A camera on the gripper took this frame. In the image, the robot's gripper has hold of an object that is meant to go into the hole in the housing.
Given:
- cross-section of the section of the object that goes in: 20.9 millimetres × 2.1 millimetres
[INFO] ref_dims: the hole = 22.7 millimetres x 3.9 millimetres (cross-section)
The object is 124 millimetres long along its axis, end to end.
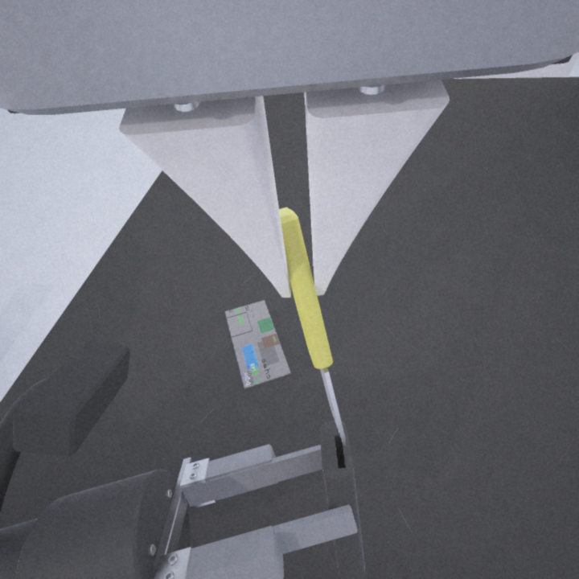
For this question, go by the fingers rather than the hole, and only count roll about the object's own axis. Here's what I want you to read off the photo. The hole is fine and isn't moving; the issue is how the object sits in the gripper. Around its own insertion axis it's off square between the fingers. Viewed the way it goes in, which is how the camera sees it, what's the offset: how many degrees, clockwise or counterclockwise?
10 degrees counterclockwise
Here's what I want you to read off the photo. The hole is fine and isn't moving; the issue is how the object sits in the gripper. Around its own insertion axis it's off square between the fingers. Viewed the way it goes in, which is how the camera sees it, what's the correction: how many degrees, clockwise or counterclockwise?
10 degrees clockwise
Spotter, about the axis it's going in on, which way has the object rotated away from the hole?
Counterclockwise
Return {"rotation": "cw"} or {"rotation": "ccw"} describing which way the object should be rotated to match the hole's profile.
{"rotation": "cw"}
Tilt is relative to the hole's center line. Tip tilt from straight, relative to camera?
6° away from the camera.
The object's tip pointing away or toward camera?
away
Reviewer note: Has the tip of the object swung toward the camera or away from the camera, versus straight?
The tip has swung 6° away from the camera.
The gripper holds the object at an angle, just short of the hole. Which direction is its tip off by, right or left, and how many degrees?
Right, 5 degrees
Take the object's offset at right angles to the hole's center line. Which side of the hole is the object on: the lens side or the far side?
the far side
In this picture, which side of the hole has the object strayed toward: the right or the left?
It has strayed toward the right.
